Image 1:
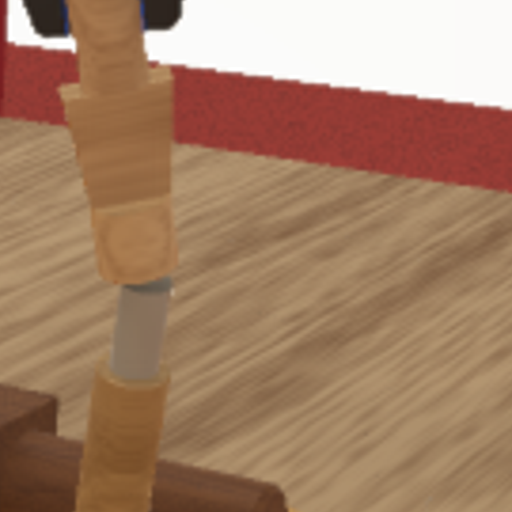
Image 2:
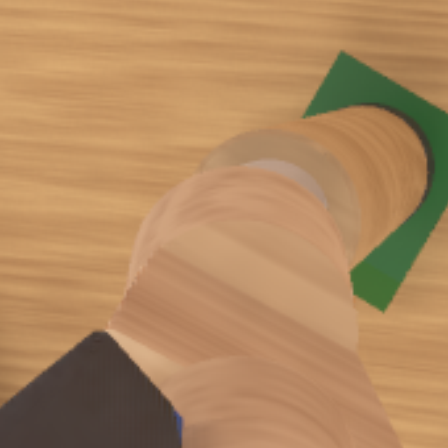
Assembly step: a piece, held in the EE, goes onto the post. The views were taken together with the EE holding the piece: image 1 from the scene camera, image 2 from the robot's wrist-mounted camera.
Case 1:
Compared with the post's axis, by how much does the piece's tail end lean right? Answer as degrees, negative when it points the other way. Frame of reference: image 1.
-14
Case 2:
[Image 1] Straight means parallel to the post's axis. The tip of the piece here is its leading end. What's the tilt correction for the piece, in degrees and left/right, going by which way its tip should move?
14° left
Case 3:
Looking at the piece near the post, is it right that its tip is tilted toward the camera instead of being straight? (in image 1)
Yes
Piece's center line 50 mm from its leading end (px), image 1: (112, 56)
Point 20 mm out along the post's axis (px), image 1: (159, 202)
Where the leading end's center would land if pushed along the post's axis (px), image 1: (136, 278)
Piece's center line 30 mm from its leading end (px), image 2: (238, 392)
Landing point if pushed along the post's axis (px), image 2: (244, 266)
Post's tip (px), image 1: (146, 281)
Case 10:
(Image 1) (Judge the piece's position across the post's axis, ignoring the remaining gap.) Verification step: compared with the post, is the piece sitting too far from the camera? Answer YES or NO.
YES
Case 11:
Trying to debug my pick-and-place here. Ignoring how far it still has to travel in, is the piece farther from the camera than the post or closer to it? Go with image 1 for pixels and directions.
Farther
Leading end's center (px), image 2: (238, 270)
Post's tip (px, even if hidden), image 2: (230, 241)
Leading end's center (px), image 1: (138, 266)
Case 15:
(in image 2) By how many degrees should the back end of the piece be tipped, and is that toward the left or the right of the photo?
9°, toward the left.
